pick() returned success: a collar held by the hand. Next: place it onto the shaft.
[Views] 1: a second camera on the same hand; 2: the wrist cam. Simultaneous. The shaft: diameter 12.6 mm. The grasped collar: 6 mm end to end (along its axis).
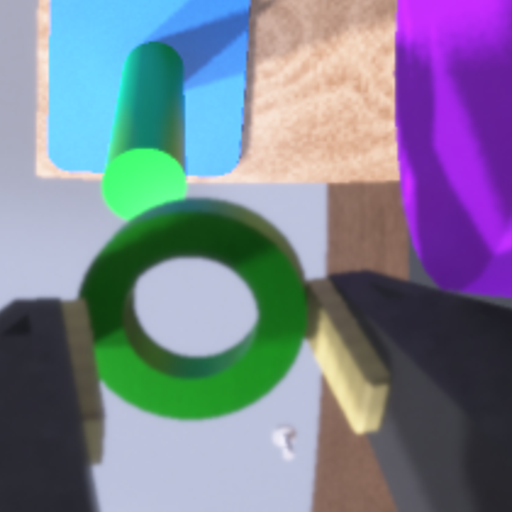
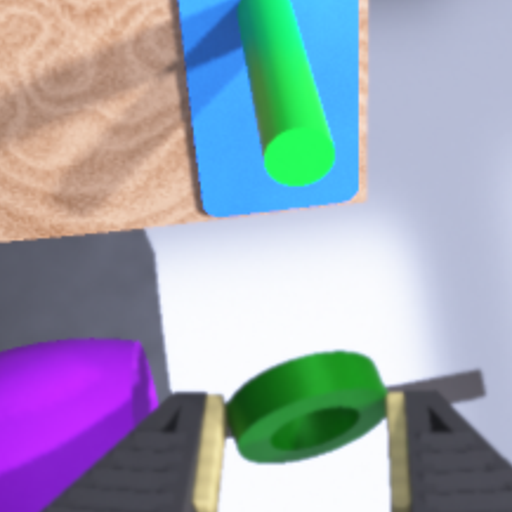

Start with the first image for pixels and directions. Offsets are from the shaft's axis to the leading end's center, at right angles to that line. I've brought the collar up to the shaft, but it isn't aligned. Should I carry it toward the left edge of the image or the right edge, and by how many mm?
The left edge, 7.1 mm
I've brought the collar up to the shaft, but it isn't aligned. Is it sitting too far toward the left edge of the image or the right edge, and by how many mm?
The right edge, 7.1 mm
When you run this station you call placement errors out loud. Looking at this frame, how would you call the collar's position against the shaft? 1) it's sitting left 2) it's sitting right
2
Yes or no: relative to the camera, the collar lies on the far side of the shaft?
No
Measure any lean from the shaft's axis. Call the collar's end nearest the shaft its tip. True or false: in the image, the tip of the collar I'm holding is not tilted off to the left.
True
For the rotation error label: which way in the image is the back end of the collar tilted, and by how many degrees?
Left, 8°
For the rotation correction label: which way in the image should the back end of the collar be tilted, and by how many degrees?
Right, 8°
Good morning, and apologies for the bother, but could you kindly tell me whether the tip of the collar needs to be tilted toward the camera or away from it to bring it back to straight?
Toward
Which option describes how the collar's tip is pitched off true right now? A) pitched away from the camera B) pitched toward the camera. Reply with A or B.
A
